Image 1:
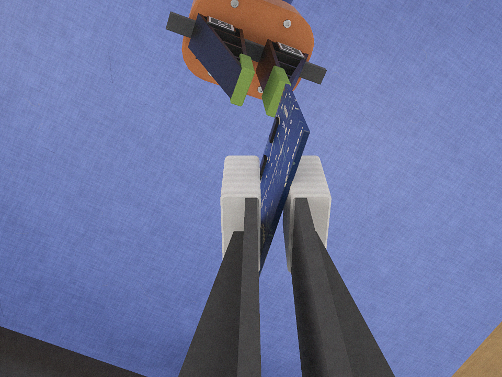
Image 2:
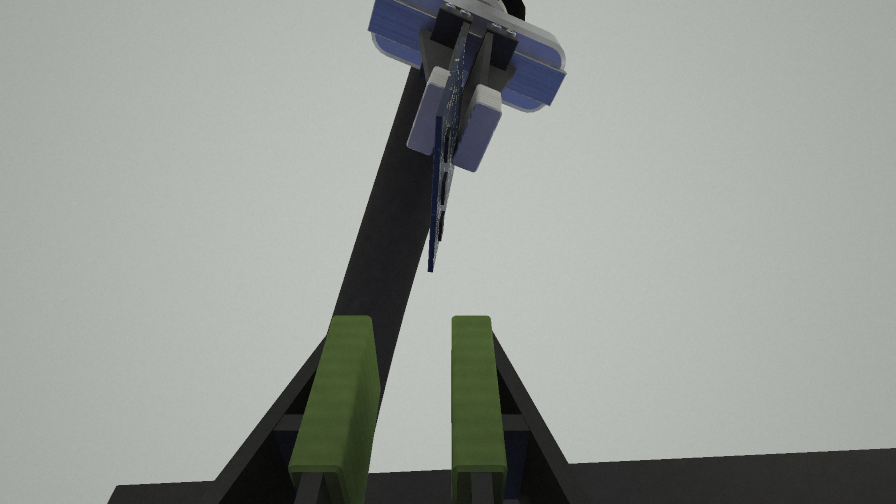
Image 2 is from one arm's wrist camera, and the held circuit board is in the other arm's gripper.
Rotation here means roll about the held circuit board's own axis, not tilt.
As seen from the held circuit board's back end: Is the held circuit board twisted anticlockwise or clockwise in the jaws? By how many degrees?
16° clockwise
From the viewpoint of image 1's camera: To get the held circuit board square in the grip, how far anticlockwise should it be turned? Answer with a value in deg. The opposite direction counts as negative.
+16
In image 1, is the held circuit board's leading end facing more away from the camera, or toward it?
Away
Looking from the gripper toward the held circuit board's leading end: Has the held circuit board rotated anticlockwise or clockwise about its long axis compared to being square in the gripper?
Clockwise
